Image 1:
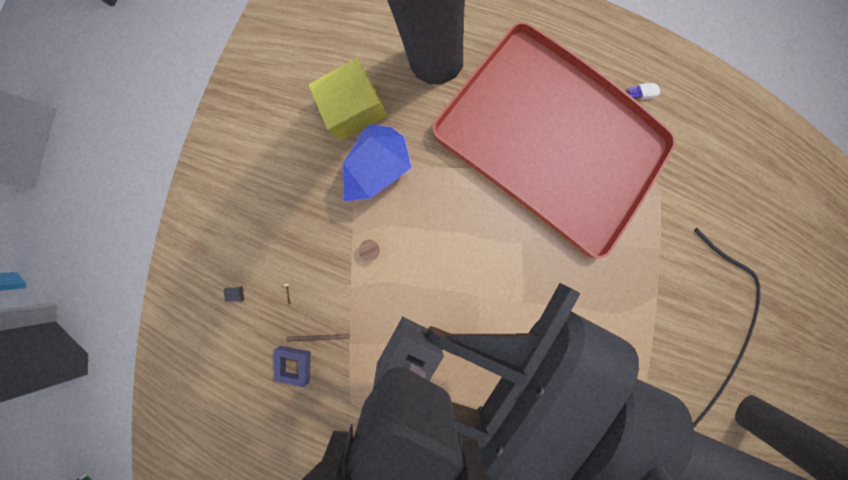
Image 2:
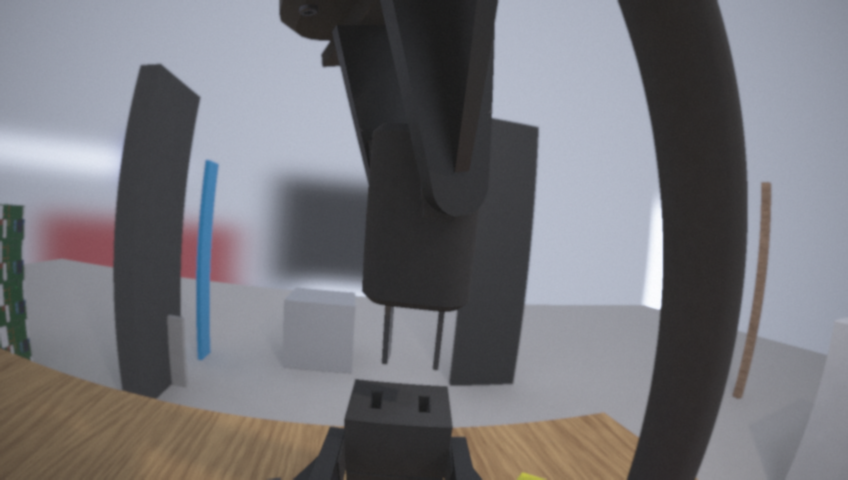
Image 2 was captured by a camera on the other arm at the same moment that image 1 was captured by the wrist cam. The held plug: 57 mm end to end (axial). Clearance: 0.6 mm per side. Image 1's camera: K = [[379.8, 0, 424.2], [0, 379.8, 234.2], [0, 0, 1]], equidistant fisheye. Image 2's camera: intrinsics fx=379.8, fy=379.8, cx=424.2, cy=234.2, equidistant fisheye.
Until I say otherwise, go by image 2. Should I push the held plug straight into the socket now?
Not yet. Tilt the held plug's back end 2° toward the viewer, pivoting on its leading end. Roll it 5° anticlockwise, as seen from its back end. Move the held plug 0.2 cm to the left and 0.1 cm toward the viewer. Then push it straight in.
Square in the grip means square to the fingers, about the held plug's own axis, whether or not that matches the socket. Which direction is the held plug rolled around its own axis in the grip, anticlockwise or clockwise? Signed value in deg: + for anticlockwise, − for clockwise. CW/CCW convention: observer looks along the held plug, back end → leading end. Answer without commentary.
-29
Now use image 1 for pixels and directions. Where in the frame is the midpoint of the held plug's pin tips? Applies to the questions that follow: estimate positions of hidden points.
(407, 381)
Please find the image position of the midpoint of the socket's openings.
(407, 373)
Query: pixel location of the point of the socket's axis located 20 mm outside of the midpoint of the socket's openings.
(408, 396)
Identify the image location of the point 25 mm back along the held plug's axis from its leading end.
(406, 413)
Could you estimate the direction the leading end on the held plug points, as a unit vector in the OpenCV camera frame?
[-0.02, -0.05, 1.00]
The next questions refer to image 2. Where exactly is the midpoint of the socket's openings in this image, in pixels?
(400, 401)
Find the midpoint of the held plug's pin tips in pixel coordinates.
(410, 362)
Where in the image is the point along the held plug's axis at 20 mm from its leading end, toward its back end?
(417, 288)
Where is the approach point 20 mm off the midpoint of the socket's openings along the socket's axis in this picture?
(405, 336)
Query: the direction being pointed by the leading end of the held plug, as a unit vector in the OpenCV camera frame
[-0.09, 0.99, 0.15]
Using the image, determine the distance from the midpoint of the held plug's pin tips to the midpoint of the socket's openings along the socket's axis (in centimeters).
1.2
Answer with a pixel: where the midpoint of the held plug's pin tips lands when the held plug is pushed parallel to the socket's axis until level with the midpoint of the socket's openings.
(407, 399)
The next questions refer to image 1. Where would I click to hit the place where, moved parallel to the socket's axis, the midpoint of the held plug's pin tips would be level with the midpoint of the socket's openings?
(407, 368)
